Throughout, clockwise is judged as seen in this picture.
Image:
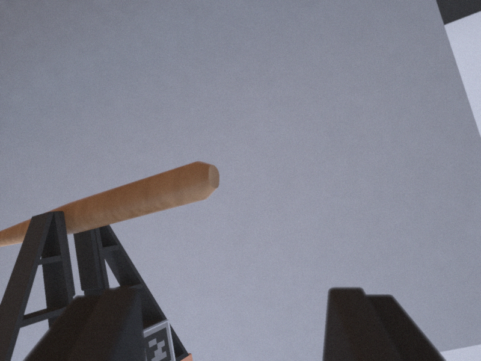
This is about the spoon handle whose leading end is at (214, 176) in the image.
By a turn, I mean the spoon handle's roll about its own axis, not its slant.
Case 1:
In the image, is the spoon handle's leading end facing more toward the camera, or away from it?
toward

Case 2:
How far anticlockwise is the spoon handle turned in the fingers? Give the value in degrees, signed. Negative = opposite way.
-24

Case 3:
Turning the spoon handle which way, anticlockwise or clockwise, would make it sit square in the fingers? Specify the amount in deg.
anticlockwise, 24°
